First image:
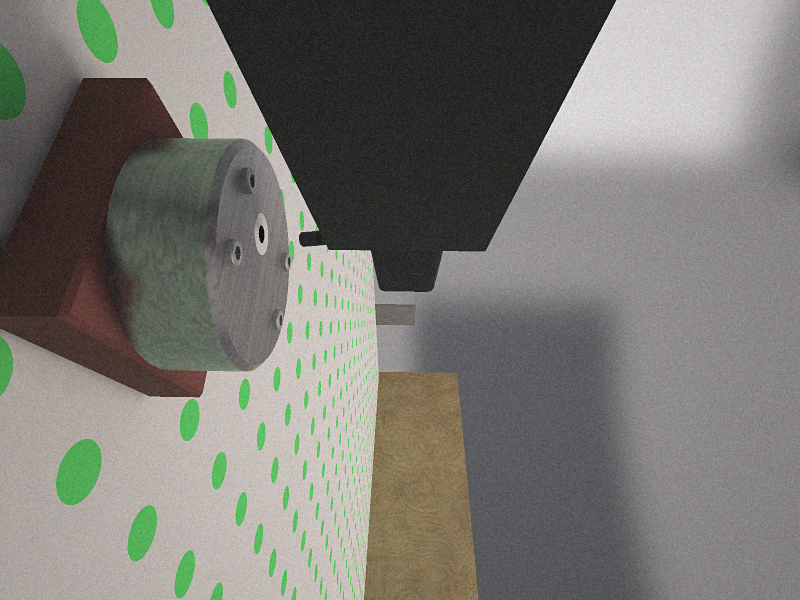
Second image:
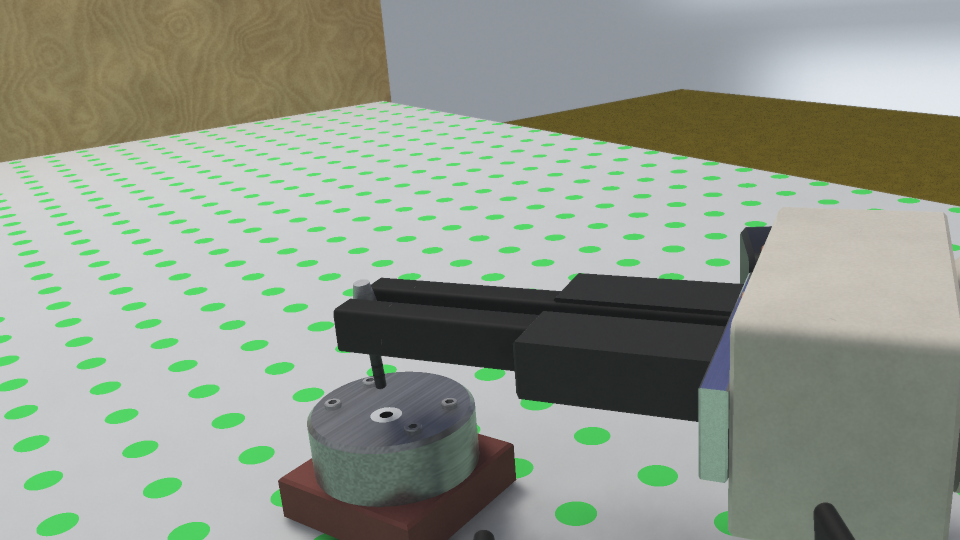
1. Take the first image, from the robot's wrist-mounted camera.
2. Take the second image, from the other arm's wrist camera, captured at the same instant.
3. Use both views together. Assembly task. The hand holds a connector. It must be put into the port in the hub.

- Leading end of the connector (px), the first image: (300, 239)
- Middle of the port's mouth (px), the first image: (261, 234)
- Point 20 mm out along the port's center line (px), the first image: (346, 235)
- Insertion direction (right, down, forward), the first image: [-1.00, -0.01, 0.01]
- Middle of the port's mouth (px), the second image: (386, 414)
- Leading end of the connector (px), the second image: (381, 387)
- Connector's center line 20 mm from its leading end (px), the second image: (370, 329)
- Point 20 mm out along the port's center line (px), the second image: (378, 355)
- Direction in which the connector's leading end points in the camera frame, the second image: [0.12, 0.91, 0.41]
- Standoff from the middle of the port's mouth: 8.9 mm
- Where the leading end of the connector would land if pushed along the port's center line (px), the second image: (384, 413)
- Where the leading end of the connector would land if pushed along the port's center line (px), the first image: (262, 239)

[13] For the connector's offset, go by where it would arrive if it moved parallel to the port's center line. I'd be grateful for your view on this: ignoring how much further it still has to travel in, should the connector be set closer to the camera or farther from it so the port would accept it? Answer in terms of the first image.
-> closer

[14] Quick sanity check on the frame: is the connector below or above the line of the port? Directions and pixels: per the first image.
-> Below

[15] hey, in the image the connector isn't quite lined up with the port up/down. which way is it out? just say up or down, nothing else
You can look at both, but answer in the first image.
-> down

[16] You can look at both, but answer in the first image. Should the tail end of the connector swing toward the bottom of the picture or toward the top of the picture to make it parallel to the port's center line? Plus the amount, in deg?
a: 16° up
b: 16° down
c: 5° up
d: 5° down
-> d

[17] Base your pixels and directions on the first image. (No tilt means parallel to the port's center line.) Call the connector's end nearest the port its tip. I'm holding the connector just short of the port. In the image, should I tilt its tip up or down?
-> Up
